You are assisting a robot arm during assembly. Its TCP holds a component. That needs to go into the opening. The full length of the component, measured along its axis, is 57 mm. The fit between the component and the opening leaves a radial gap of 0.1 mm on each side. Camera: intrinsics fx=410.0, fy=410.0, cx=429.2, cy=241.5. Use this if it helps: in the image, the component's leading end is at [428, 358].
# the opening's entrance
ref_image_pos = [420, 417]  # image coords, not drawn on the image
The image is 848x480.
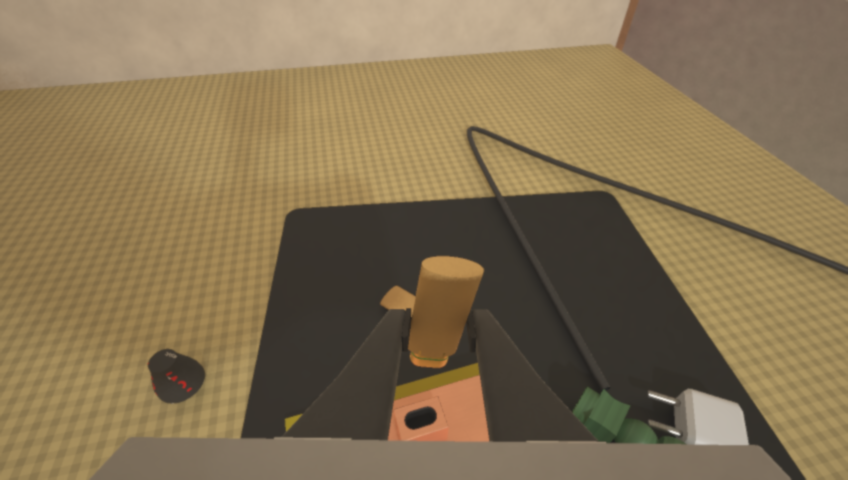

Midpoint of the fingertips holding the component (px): [438, 315]
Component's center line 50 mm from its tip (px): [449, 281]
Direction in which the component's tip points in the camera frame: [-0.14, 0.72, 0.68]
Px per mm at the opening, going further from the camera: 1.9
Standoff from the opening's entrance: 60 mm
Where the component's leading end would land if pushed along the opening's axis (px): [426, 416]
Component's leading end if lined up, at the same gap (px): [420, 360]
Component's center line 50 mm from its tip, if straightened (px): [430, 283]
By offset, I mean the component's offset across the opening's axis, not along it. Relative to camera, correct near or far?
Near
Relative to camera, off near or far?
Far
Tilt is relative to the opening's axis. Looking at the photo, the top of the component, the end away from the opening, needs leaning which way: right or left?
left
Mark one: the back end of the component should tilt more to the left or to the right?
left
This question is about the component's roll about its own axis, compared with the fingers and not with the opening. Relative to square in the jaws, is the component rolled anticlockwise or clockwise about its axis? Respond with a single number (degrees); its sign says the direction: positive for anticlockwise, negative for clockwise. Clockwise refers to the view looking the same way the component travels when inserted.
0.2
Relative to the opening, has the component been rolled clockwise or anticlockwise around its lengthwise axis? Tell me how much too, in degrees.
Clockwise, 18.6°
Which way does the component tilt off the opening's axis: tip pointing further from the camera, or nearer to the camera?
Nearer
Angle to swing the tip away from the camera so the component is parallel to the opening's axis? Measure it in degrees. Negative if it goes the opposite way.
1.6
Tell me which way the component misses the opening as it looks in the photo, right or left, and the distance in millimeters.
Right, 3 millimeters
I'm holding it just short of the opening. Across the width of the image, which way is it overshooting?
To the right.
